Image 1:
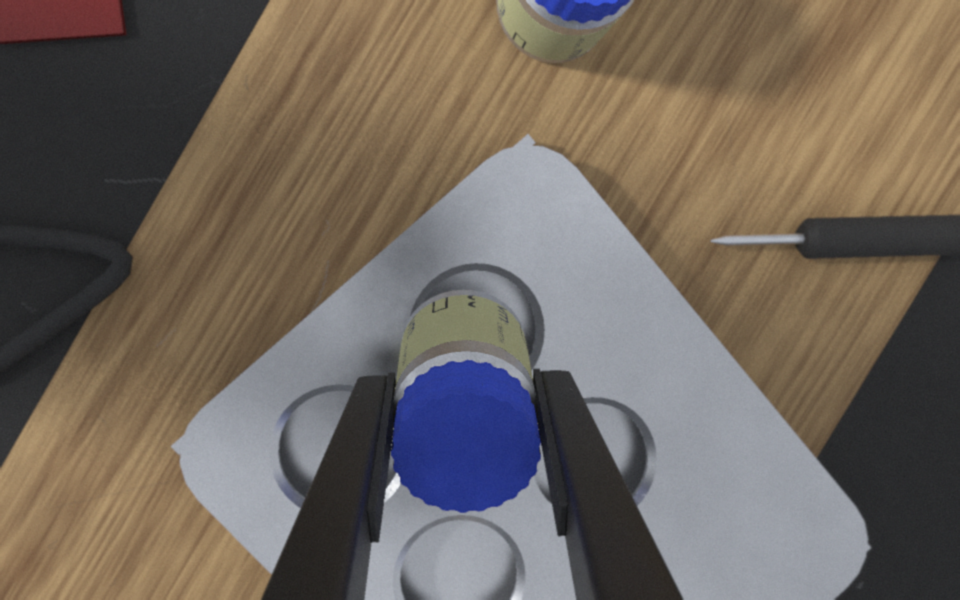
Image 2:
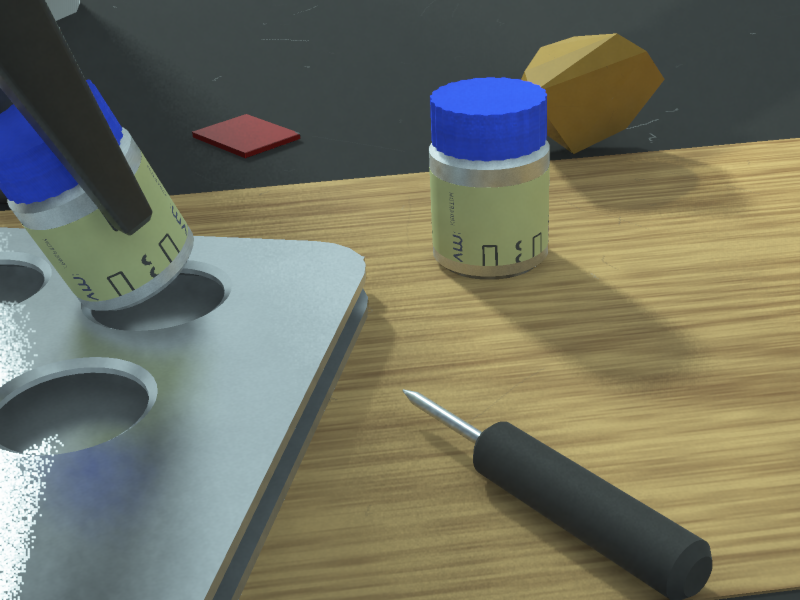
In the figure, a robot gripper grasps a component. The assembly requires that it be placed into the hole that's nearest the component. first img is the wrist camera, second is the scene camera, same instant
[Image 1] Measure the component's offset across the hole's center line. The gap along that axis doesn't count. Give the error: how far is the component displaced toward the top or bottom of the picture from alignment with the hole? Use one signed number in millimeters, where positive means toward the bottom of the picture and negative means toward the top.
+2 mm
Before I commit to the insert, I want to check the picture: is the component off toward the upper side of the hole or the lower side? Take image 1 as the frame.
It's off toward the lower side in the picture.
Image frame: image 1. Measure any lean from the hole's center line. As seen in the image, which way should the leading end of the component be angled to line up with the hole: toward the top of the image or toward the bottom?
bottom
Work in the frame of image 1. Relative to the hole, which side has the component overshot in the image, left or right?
Left
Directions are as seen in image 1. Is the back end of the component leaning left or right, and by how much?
Left, 3.0°
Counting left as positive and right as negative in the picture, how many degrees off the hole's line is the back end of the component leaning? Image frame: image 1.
3.0°
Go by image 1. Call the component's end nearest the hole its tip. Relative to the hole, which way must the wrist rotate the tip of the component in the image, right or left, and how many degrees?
Left, 3.0 degrees
